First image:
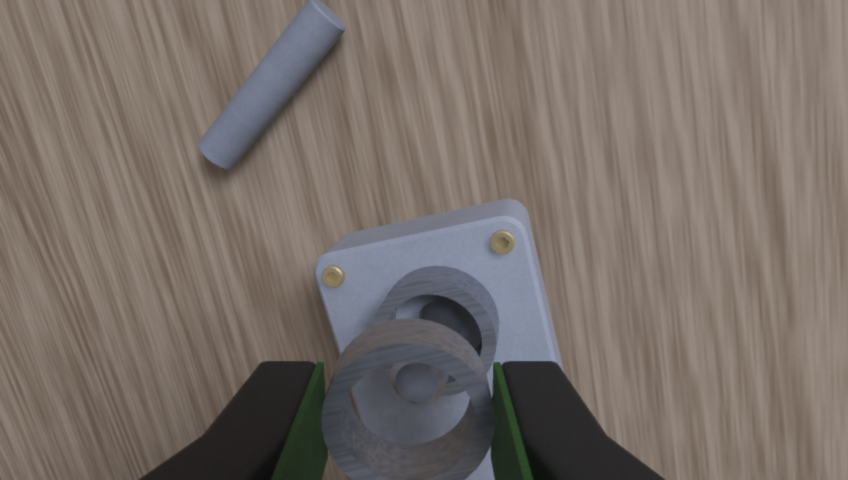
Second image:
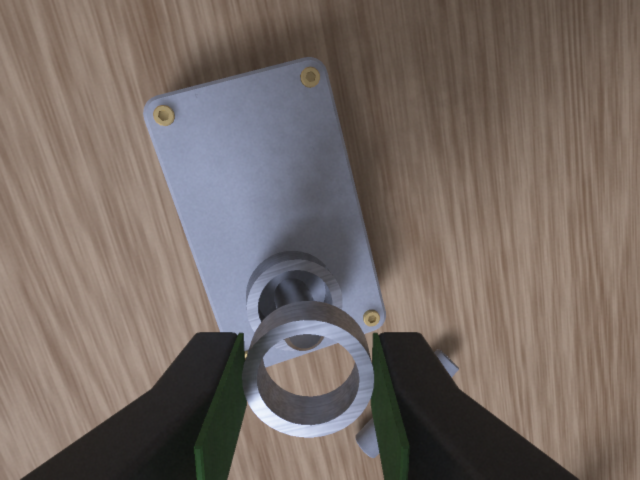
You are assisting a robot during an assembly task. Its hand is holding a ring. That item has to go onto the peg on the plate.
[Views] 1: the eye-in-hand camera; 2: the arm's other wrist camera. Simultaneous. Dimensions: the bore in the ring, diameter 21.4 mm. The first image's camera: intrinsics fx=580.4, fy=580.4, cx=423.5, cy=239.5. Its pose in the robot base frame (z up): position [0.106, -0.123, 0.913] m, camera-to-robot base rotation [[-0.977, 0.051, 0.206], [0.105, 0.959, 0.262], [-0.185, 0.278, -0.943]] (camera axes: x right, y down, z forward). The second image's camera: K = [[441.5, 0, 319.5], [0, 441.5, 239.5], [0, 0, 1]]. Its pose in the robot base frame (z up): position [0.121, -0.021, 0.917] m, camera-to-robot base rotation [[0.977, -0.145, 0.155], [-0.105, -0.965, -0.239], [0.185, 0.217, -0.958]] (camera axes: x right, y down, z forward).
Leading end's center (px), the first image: (409, 390)
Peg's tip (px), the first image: (416, 383)
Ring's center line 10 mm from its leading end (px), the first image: (408, 422)
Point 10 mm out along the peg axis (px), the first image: (405, 412)
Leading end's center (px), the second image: (309, 355)
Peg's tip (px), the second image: (305, 333)
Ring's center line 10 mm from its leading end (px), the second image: (308, 379)
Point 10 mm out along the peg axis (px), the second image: (312, 351)
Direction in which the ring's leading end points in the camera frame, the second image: [0.00, -0.25, 0.97]
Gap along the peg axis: 6.9 mm
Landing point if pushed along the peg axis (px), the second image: (304, 342)
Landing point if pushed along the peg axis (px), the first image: (417, 371)
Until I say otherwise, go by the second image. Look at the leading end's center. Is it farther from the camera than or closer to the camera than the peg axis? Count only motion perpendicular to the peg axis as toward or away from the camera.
Farther
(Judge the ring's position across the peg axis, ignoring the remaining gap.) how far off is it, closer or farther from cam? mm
farther, 2.3 mm
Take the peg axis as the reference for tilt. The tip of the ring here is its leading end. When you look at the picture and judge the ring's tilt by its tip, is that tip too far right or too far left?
The tip is too far right.
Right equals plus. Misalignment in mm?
-0.9 mm
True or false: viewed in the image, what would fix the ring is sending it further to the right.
True
